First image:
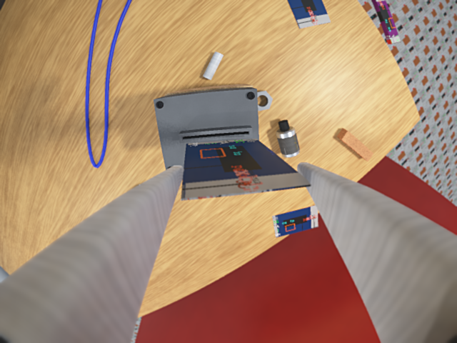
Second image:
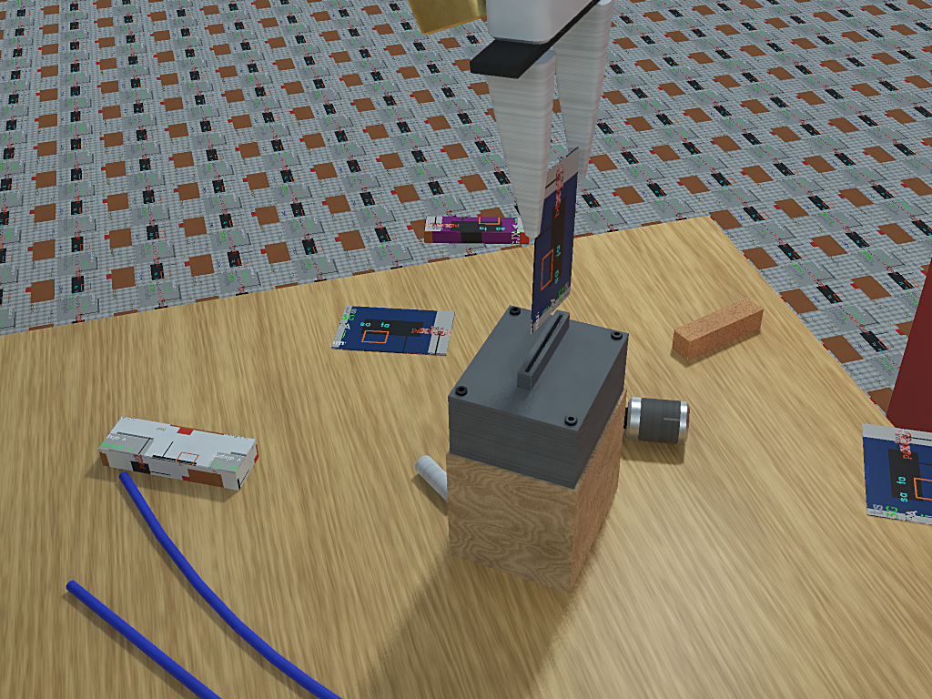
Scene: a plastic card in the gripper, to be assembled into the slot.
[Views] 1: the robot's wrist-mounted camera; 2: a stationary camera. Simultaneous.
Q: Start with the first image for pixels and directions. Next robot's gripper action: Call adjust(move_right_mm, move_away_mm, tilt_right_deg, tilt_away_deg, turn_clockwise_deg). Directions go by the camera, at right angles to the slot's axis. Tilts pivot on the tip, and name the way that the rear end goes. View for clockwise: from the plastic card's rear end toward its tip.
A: adjust(-6.0, 0.2, -8, 4, -3)
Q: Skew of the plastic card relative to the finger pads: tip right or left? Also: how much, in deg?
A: 9° left
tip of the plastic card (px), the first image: (222, 141)
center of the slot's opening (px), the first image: (215, 135)
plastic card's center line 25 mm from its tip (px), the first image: (227, 150)
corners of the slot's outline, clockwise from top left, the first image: (182, 136), (248, 131), (248, 134), (183, 139)
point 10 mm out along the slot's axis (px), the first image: (214, 138)
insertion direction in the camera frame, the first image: [-0.01, -0.41, 0.91]
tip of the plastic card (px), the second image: (551, 313)
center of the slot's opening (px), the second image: (544, 341)
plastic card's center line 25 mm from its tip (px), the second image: (553, 271)
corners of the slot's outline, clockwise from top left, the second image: (559, 313), (563, 314), (528, 371), (524, 370)
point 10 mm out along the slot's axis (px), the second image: (544, 327)
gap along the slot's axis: 1.55 cm
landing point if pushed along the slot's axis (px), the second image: (550, 336)
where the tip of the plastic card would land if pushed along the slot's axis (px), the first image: (222, 136)
